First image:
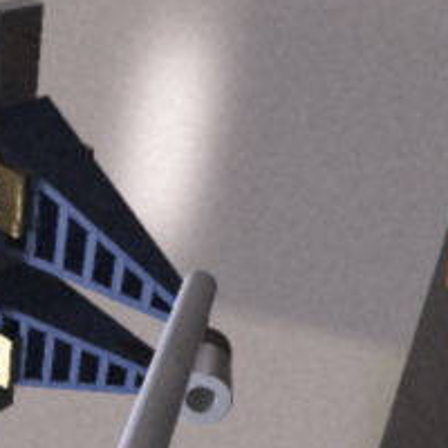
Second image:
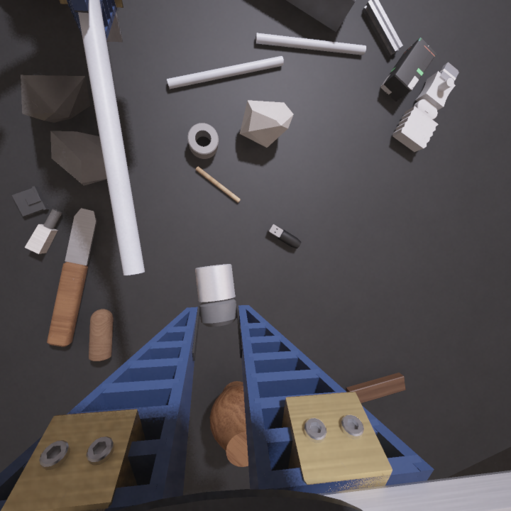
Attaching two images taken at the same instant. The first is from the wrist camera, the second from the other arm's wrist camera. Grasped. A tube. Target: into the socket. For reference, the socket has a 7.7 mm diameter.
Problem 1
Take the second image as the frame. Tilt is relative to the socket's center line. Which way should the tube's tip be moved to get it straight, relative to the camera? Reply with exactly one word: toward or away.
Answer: toward

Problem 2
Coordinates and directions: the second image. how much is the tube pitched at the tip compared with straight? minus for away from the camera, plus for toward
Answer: -7°

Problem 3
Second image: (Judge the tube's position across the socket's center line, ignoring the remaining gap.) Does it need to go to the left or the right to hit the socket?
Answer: right

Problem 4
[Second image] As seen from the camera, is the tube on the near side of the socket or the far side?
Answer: near

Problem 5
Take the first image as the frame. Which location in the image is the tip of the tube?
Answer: (200, 286)

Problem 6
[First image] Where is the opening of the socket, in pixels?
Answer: (201, 399)

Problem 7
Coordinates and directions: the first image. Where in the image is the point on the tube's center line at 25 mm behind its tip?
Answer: (182, 338)

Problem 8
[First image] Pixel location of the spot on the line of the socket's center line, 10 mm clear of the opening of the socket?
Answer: (200, 424)

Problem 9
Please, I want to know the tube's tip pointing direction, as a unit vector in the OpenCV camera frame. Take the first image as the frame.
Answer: [0.14, -0.52, 0.84]

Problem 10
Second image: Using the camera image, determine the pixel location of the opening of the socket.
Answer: (213, 266)

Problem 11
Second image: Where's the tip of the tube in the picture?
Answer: (134, 273)

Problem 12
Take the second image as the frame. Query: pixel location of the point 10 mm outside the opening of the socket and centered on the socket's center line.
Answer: (210, 242)

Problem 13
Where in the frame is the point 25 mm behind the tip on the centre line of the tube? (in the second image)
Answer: (123, 208)

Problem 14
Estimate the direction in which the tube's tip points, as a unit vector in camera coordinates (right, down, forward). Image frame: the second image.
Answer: [0.13, 0.99, 0.08]

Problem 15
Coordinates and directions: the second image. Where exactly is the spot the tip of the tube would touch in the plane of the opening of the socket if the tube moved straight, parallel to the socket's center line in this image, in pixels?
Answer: (134, 275)

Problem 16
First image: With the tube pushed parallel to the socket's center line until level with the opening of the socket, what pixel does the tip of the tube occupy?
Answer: (200, 284)
